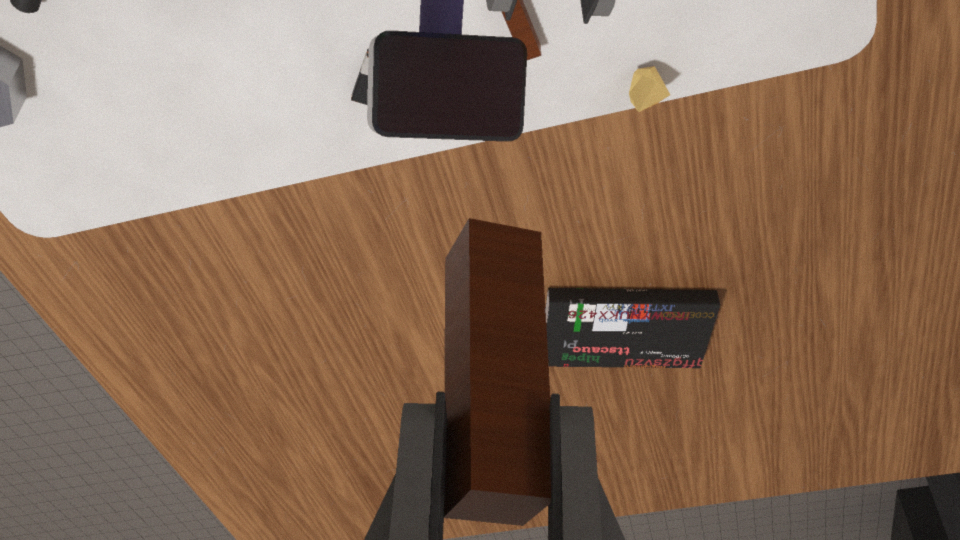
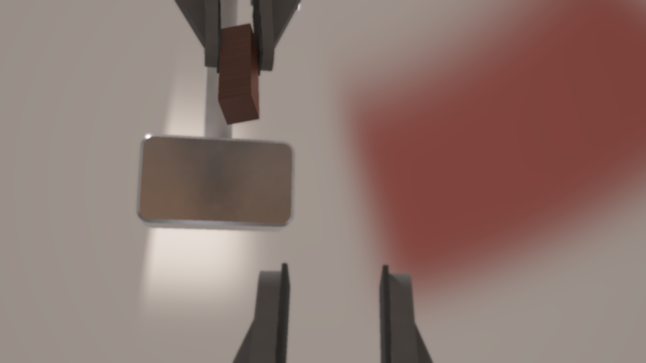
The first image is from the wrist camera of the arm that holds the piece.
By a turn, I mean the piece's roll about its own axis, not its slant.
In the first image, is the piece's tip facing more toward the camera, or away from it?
away
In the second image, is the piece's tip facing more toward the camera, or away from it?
toward
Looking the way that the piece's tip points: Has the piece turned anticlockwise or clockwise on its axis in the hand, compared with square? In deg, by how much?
clockwise, 20 deg
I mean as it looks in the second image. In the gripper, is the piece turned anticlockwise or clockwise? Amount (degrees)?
anticlockwise, 20 deg
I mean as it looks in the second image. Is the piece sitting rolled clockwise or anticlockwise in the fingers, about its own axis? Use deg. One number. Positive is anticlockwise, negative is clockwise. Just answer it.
20
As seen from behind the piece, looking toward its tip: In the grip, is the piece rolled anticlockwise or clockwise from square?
clockwise
